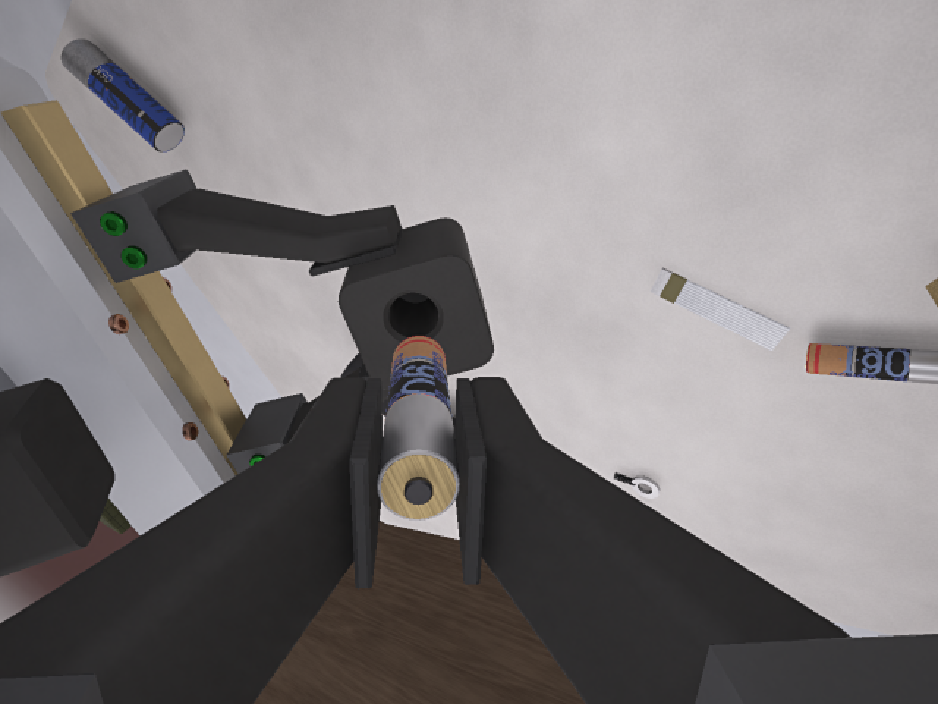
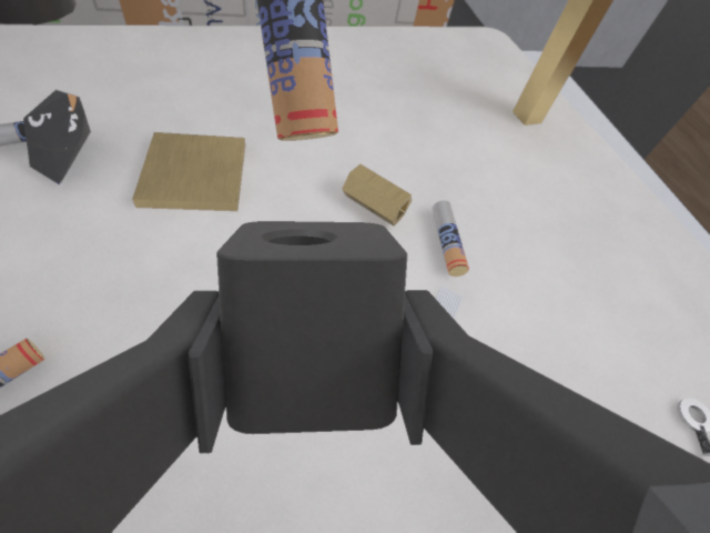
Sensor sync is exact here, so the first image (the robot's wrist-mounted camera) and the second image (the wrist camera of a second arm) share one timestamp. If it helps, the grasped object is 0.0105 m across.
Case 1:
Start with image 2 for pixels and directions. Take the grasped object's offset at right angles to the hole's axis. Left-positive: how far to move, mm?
1.5 mm

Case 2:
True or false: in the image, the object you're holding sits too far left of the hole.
False

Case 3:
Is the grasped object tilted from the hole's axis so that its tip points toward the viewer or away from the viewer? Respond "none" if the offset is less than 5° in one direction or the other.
none

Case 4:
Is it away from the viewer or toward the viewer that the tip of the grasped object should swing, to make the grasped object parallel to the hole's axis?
away

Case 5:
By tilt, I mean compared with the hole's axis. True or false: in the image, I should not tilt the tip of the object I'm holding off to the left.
False

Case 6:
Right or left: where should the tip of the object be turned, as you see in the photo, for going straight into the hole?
left

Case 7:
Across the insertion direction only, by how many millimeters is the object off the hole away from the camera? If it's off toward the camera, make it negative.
+1.0 mm
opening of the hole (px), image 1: (413, 318)
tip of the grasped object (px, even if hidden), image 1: (419, 359)
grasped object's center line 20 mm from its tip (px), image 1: (419, 403)
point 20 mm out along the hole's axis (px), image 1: (411, 362)
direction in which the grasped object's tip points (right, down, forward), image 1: [-0.08, -0.34, 0.94]
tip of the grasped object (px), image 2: (308, 137)
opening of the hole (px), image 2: (299, 236)
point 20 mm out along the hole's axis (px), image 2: (299, 118)
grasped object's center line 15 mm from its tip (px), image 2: (295, 41)
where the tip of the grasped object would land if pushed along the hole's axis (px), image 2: (308, 235)
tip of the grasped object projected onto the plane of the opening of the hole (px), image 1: (419, 322)

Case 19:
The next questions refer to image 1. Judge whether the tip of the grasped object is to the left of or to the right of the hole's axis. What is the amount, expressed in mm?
1.4 mm right
